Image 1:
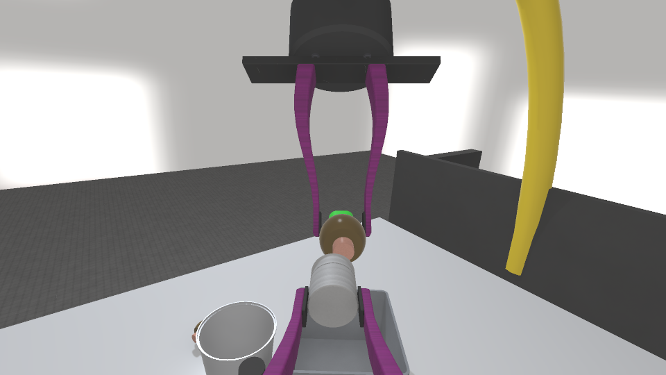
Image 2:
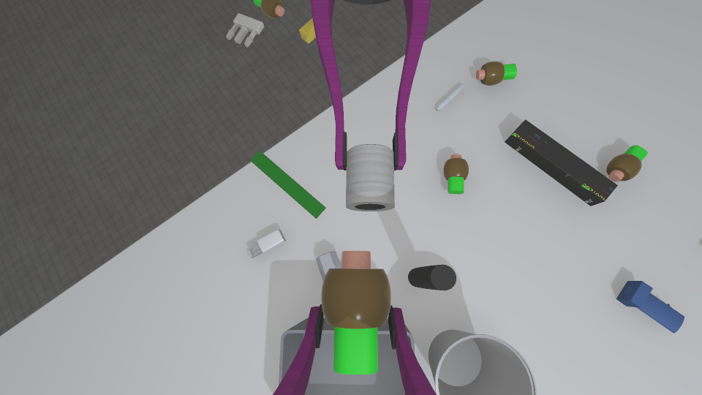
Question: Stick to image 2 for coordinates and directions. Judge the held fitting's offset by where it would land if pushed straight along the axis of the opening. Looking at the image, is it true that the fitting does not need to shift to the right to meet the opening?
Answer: No
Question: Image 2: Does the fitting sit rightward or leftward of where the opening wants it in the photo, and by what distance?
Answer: Leftward, 6 mm
